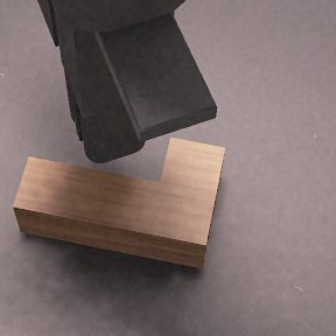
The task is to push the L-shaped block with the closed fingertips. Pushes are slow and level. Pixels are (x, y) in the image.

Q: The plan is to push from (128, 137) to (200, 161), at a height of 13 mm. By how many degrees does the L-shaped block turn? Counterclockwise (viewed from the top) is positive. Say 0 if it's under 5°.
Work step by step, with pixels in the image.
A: In the image, it goes mostly right.
The center of mass is at (132, 205).
The push's line passes above the center of mass.
Pushing right, above the center of mass, turns it clockwise.
Answer: -37
